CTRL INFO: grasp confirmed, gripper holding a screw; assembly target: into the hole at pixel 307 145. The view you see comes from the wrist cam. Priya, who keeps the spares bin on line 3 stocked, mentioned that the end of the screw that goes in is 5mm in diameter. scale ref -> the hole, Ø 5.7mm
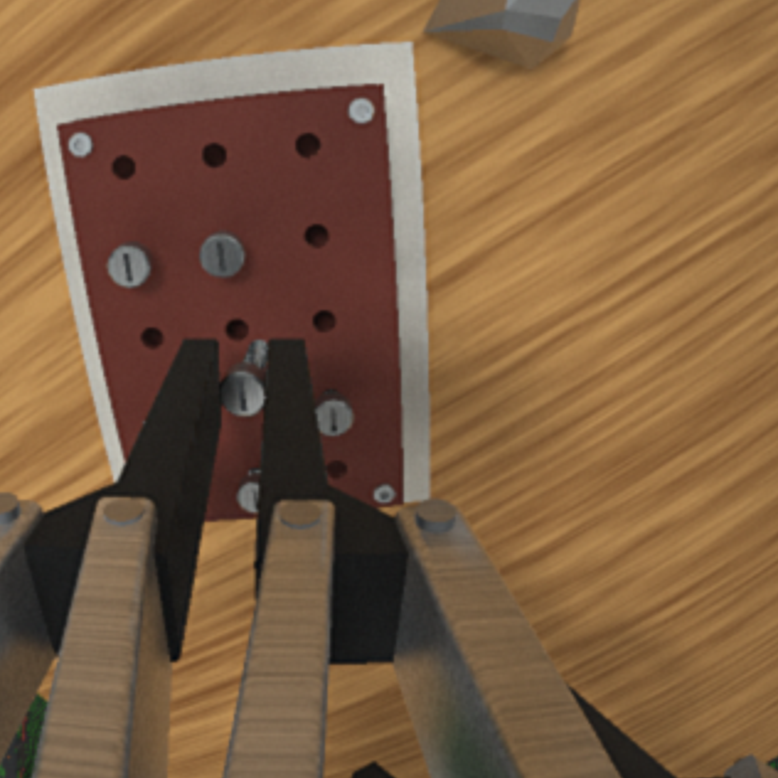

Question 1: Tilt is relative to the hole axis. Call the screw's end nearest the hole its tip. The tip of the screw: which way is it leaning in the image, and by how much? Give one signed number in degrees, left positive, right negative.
-6°
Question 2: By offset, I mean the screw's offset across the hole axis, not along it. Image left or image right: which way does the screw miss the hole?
Image left
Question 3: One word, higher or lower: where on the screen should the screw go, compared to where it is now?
higher
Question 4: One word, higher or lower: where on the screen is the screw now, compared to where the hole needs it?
lower
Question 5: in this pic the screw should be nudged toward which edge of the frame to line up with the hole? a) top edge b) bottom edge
a
